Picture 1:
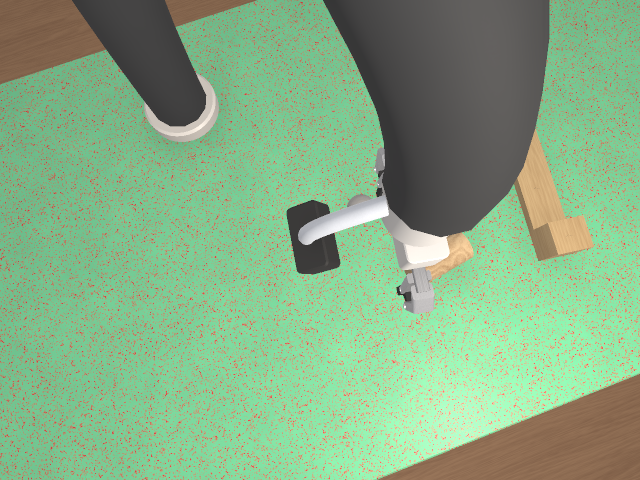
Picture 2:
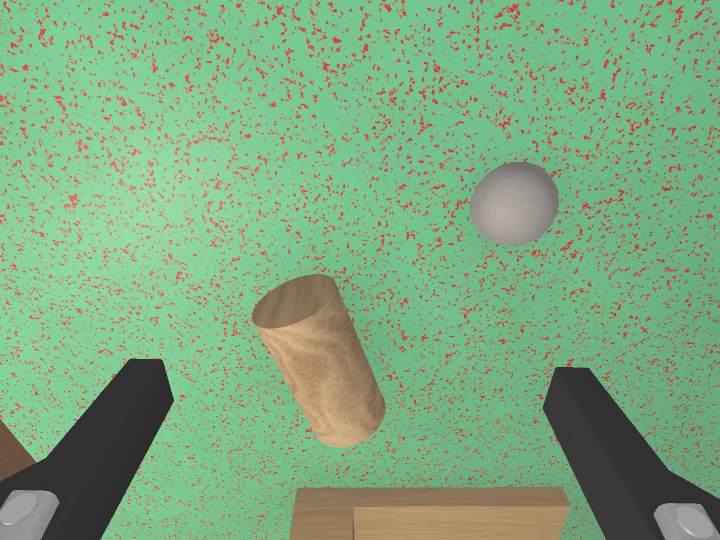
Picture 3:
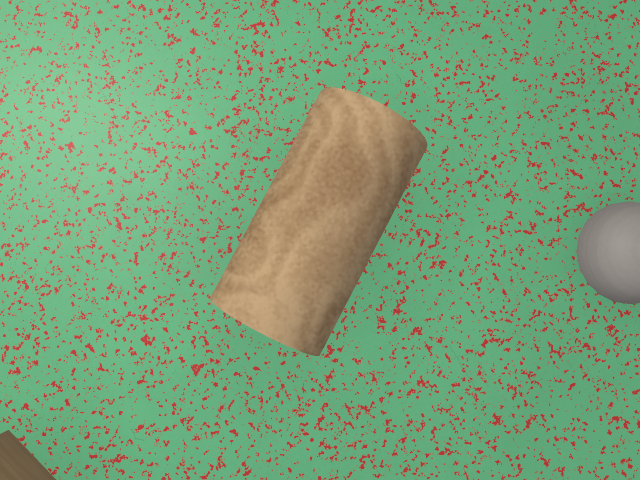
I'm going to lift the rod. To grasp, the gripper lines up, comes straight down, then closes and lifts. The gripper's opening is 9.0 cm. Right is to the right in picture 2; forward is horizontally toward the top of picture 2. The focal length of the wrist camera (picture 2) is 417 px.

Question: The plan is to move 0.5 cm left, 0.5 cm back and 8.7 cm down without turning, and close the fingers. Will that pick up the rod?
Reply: No.

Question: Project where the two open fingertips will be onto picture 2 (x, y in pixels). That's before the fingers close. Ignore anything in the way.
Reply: (242, 243) and (454, 247)
